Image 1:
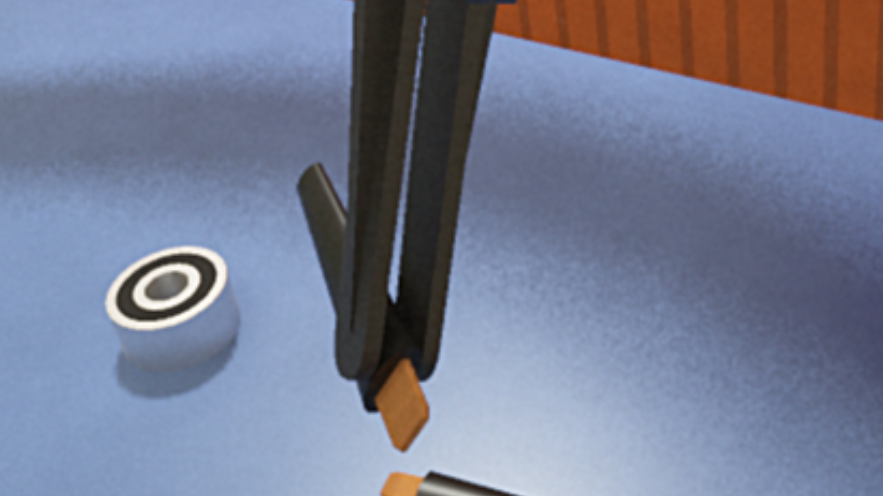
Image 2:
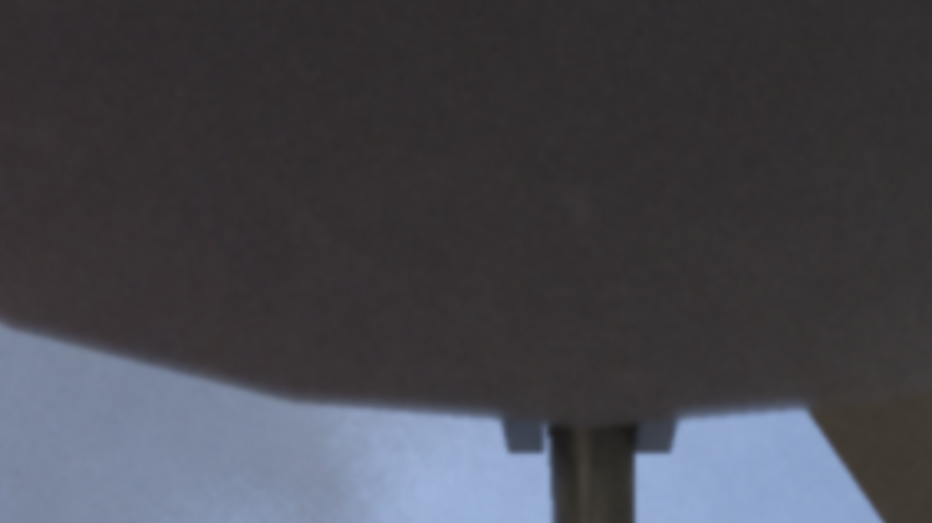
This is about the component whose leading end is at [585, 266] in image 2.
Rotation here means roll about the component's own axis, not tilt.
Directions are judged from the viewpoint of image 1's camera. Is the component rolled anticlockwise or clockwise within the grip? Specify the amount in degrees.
clockwise, 13°

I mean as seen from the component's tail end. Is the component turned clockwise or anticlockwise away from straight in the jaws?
anticlockwise
